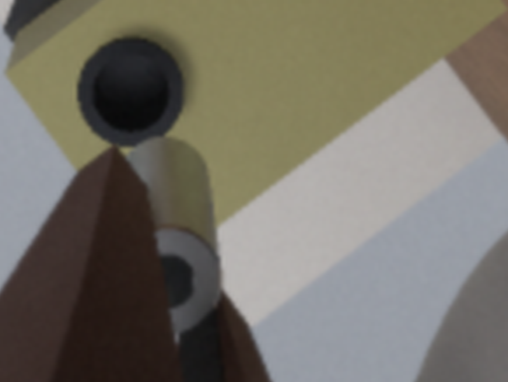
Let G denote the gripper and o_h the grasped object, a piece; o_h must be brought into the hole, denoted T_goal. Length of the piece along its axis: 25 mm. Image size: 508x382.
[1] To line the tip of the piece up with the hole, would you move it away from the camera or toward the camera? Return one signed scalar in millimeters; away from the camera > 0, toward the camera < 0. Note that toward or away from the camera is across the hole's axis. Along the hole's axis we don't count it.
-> -0.5
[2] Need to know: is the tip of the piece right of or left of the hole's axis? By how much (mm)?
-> Right, 4.4 mm
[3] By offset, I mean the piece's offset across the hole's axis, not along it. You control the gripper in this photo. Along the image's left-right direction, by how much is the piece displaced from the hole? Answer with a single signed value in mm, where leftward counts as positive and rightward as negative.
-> -4.4 mm
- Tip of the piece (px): (164, 182)
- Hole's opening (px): (130, 93)
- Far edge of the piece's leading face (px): (165, 228)
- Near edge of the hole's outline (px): (130, 54)
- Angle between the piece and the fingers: 0.0 degrees
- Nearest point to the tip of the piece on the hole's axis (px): (129, 179)
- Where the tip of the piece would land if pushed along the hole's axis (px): (159, 96)
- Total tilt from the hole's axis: 0.4 degrees
